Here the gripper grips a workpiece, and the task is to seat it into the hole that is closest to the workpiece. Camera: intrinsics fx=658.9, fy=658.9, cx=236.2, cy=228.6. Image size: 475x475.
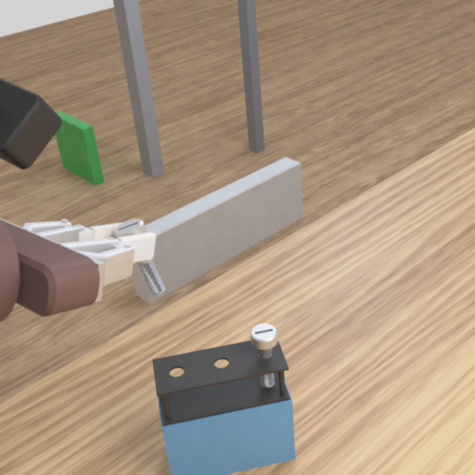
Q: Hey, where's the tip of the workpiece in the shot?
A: x=158, y=291
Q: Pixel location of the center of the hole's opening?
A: x=176, y=371
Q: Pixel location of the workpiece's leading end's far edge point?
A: x=157, y=287
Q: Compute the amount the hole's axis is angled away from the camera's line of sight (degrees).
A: 47
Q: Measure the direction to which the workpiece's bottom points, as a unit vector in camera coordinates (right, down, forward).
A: [0.32, 0.83, 0.45]
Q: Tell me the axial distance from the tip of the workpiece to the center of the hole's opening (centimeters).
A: 8.80
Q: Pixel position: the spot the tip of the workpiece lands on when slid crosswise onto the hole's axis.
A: x=161, y=287
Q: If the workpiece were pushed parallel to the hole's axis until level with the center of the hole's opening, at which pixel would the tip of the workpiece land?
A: x=173, y=374
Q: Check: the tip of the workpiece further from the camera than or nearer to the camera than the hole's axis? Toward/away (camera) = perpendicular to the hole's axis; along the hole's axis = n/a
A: nearer
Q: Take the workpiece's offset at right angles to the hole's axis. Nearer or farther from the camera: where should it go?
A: farther
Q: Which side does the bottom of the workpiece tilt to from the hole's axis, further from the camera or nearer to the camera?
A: nearer
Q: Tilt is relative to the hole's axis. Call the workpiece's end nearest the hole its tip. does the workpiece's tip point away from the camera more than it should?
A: no
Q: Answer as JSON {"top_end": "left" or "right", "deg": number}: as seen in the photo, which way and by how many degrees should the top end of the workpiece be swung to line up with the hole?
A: {"top_end": "right", "deg": 13}
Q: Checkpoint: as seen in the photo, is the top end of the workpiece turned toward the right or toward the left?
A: left
